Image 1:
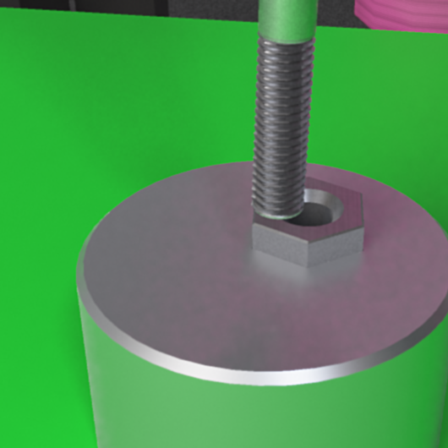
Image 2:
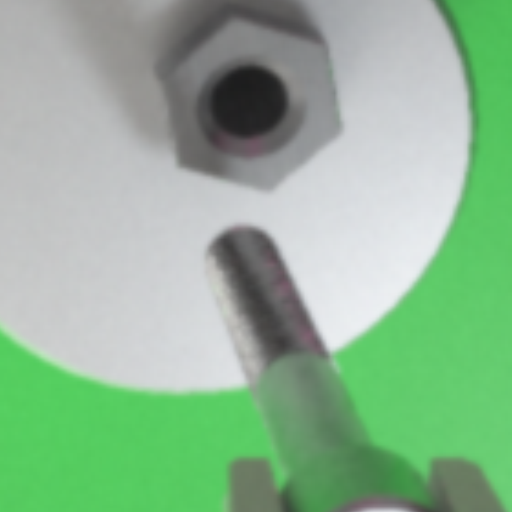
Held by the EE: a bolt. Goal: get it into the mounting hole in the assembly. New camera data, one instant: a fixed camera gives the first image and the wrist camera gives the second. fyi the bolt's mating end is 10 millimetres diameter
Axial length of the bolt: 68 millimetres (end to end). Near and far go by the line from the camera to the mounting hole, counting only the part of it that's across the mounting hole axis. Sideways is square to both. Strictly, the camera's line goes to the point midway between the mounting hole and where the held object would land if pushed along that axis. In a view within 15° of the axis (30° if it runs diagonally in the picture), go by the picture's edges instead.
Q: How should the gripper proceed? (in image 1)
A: Tilt the bolt's tail end 2 degrees left, pivoting on its tip. Move the bolt 6.0 mm right and 15.9 mm away from the camera. Then push it straight in.
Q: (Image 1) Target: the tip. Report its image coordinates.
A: (277, 206)
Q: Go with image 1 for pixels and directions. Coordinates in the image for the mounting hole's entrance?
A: (308, 207)
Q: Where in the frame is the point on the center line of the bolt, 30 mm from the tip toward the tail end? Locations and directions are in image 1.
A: (285, 56)
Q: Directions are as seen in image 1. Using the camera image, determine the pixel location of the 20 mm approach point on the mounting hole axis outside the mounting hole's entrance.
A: (310, 119)
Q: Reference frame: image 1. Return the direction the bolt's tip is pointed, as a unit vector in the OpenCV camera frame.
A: [-0.05, 0.83, 0.56]
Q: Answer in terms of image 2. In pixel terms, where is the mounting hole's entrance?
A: (251, 107)
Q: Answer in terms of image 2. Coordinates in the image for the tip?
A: (241, 258)
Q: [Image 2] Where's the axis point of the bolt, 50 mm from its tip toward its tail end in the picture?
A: (332, 468)
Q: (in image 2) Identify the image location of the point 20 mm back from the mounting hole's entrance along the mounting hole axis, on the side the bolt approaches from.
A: (276, 167)
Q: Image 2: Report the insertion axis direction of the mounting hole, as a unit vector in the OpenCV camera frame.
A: [0.00, -0.34, 0.94]
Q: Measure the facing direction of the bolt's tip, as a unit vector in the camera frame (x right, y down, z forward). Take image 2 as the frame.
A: [-0.04, -0.32, 0.95]
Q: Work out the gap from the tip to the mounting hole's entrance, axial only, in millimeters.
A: 10.1 mm
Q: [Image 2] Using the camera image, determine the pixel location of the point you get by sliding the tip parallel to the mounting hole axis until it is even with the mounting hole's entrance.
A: (230, 224)
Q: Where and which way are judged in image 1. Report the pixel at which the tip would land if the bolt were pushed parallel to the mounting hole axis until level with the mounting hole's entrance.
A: (277, 250)
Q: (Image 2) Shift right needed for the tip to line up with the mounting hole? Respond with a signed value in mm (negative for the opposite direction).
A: 8.0
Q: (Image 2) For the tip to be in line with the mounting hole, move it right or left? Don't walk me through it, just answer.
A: Right
